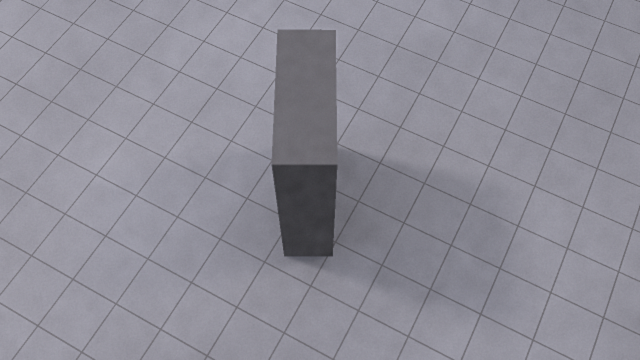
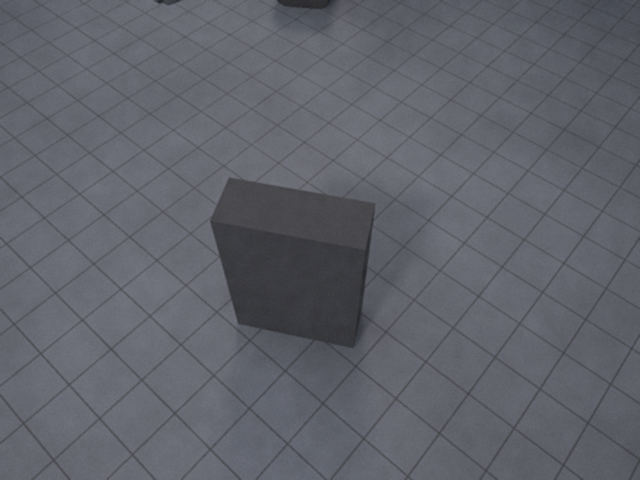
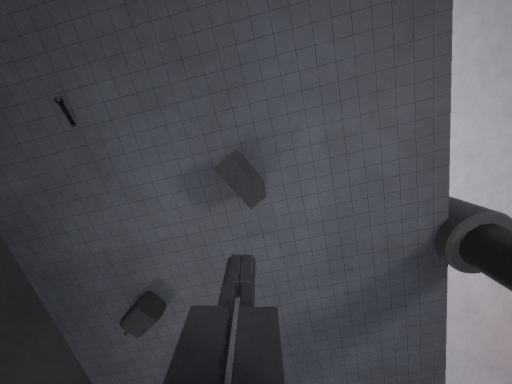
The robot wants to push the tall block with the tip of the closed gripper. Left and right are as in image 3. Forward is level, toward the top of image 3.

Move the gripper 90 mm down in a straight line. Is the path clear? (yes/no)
yes
